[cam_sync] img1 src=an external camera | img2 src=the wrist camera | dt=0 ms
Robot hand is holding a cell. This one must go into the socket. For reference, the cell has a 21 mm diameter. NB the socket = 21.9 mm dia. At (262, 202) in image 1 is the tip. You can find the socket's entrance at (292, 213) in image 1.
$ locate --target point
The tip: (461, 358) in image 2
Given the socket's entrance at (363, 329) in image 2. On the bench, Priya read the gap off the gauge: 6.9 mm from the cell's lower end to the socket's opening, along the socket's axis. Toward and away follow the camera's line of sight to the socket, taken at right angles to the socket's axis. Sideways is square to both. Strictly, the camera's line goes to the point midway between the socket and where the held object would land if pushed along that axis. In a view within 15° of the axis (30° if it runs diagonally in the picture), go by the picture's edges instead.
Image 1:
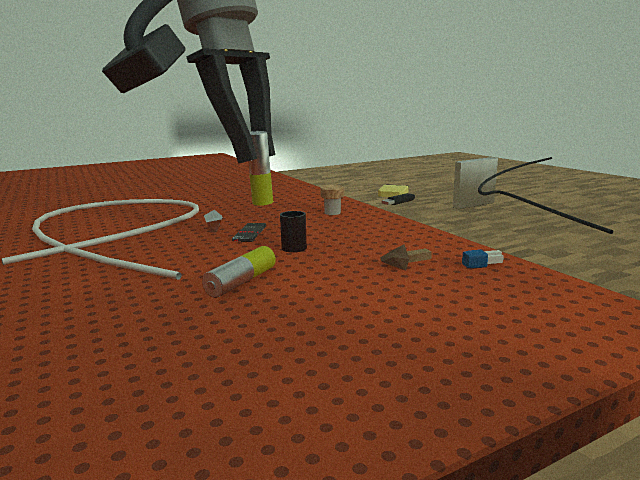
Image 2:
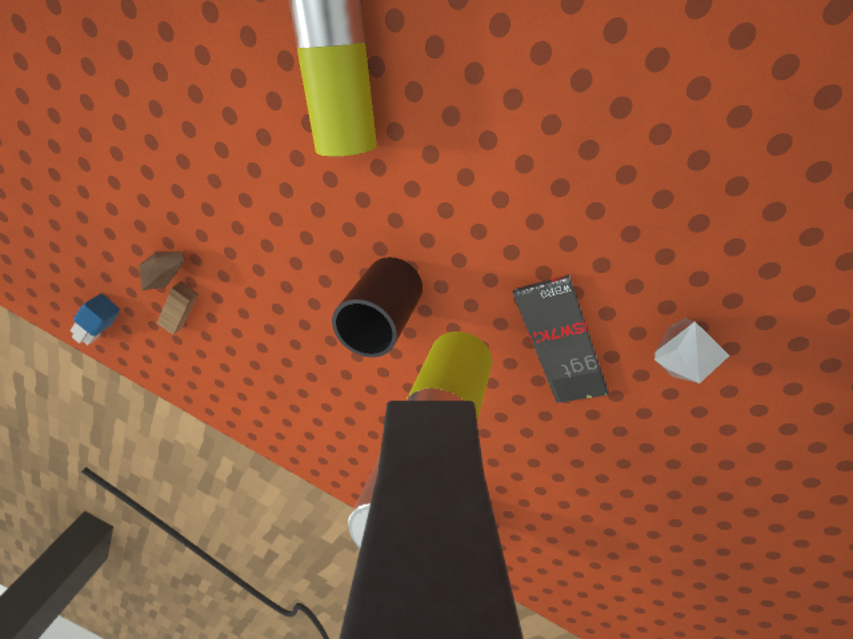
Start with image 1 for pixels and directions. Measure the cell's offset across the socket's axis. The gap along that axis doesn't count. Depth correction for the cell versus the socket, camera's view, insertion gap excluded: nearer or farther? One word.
nearer
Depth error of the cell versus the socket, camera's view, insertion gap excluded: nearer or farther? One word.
farther
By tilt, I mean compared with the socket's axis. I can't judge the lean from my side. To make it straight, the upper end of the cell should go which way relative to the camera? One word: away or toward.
away
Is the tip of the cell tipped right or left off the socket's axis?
right
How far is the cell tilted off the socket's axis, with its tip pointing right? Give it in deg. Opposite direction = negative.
2
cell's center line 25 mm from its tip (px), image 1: (260, 178)
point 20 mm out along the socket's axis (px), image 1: (291, 193)
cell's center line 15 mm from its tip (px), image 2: (451, 384)
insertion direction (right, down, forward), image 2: [0.26, -0.53, 0.81]
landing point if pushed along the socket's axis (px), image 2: (465, 346)
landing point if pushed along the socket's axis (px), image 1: (263, 209)
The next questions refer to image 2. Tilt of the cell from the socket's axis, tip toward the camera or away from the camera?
away
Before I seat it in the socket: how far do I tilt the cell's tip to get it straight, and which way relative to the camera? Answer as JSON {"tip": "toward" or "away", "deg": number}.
{"tip": "toward", "deg": 3}
